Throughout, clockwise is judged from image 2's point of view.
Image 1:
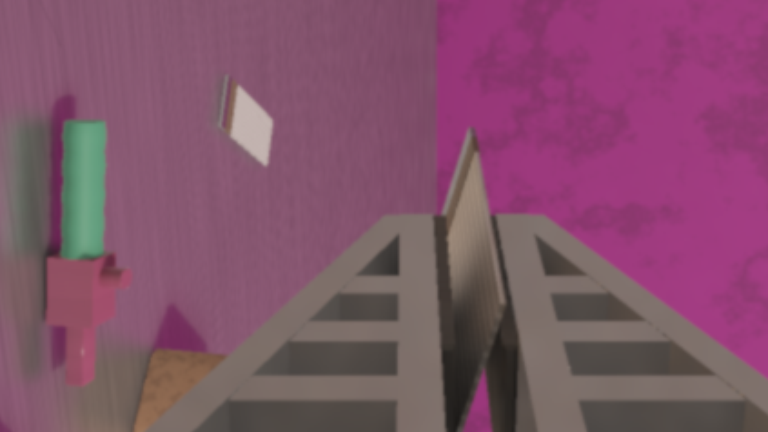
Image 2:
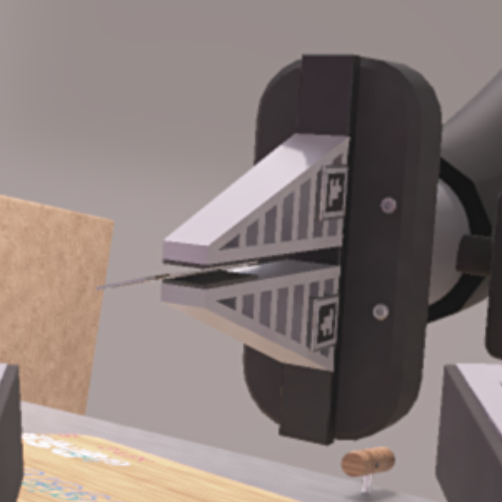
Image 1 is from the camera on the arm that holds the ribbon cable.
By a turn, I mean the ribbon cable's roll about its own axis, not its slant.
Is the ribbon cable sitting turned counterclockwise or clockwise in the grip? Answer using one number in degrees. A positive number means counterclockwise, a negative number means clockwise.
16
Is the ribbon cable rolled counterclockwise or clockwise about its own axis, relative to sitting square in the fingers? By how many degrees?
Counterclockwise, 16°
